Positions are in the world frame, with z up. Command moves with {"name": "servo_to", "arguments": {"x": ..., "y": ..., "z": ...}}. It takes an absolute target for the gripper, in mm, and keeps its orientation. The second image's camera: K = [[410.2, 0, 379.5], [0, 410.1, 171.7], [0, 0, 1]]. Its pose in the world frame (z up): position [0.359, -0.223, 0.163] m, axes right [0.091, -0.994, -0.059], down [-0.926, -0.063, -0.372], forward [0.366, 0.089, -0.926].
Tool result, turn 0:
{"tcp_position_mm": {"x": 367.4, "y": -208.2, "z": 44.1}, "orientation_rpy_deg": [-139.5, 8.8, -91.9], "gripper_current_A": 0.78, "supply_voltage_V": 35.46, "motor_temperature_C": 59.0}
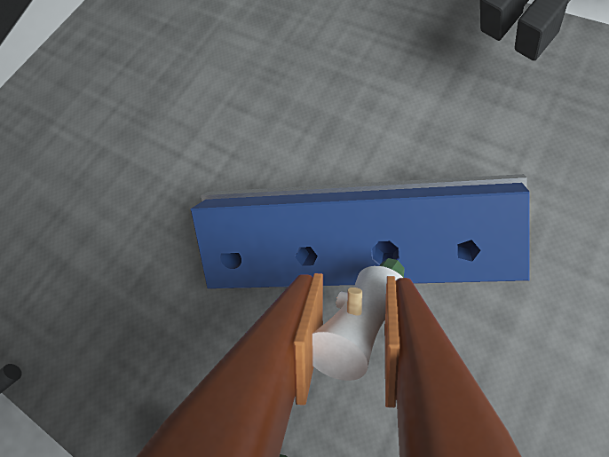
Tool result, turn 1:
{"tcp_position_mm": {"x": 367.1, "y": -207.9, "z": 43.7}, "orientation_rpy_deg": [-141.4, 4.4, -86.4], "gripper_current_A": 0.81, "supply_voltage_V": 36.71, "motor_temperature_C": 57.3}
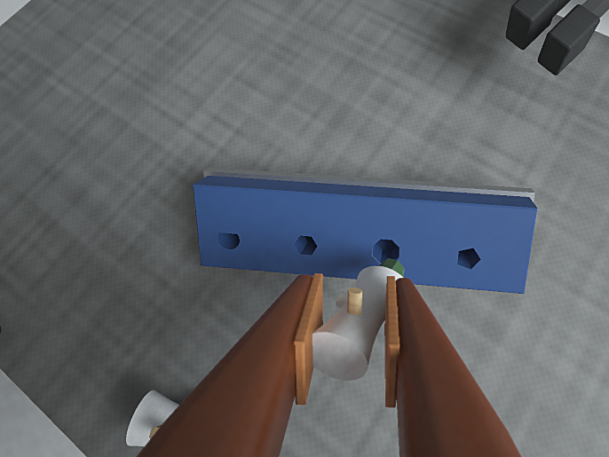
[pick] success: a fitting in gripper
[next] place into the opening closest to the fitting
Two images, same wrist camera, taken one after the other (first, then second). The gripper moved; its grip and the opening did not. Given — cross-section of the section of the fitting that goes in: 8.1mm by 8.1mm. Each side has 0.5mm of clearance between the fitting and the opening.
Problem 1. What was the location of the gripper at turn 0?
{"x": 367.4, "y": -208.2, "z": 44.1}
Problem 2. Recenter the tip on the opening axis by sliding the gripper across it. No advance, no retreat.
{"name": "servo_to", "arguments": {"x": 368.1, "y": -204.6, "z": 44.5}}
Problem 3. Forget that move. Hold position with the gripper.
{"name": "servo_to", "arguments": {"x": 367.1, "y": -207.9, "z": 43.7}}
